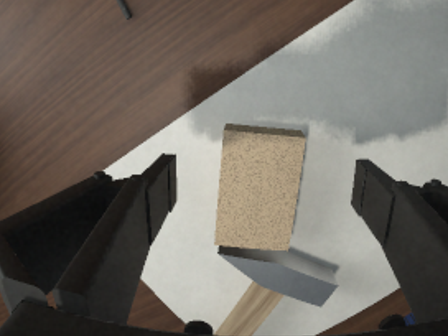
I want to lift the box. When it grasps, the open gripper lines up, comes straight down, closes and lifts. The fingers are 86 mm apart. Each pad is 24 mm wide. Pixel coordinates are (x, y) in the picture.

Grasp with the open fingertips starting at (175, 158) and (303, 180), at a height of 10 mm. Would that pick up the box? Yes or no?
Yes
